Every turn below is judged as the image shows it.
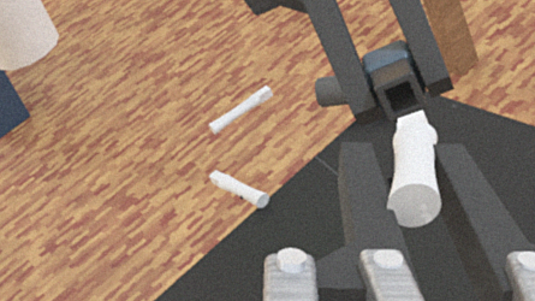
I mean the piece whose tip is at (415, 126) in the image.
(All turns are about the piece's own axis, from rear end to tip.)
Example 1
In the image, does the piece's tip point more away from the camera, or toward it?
Away
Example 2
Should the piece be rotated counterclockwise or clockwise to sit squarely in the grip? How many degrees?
Clockwise, 24°
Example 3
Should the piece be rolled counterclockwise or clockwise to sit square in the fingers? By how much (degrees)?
Clockwise, 24°
